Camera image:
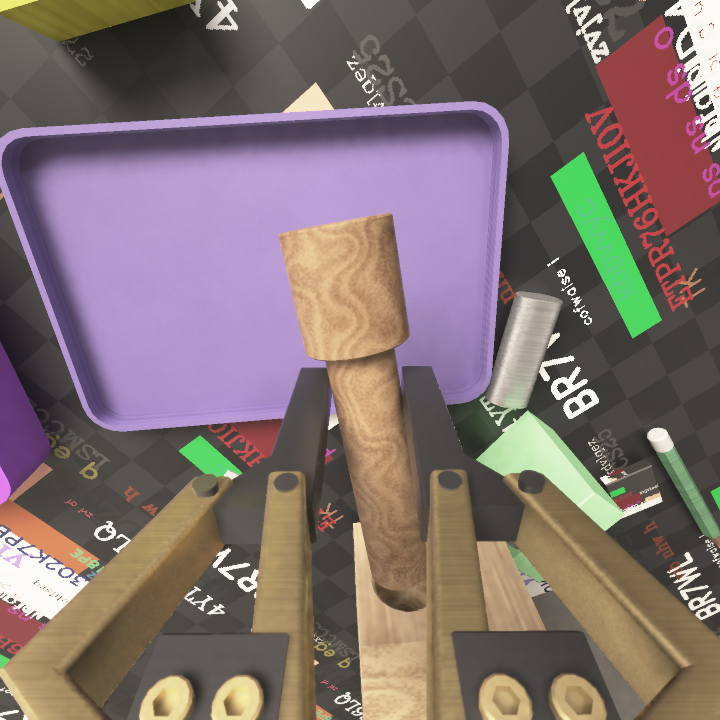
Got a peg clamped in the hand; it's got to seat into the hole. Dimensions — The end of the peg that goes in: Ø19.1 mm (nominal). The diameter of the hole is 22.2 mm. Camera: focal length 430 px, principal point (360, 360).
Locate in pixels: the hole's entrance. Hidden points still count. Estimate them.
(405, 579)
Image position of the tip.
(399, 565)
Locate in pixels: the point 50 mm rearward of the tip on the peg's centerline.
(374, 430)
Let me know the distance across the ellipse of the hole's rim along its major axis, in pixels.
64 px
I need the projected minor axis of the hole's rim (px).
55 px
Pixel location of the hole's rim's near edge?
(405, 609)
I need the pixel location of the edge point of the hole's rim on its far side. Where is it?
(406, 553)
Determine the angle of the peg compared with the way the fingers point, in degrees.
101 degrees
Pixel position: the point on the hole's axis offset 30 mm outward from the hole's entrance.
(407, 514)
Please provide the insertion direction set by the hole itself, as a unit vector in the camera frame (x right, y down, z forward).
[0.03, 0.91, 0.41]
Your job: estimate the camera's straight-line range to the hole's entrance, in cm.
17.0 cm
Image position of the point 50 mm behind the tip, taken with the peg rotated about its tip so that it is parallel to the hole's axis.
(401, 437)
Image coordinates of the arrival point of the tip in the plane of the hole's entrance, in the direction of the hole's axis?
(399, 594)
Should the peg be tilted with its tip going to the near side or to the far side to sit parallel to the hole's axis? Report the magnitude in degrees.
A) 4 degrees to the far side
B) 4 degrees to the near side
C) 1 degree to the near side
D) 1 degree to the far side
A
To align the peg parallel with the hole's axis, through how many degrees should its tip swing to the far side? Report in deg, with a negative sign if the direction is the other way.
4
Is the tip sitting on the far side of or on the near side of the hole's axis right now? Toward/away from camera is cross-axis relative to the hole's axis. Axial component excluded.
Near side
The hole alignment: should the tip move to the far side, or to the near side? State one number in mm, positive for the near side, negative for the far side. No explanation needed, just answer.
-5.9
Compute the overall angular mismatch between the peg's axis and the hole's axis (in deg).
10 degrees
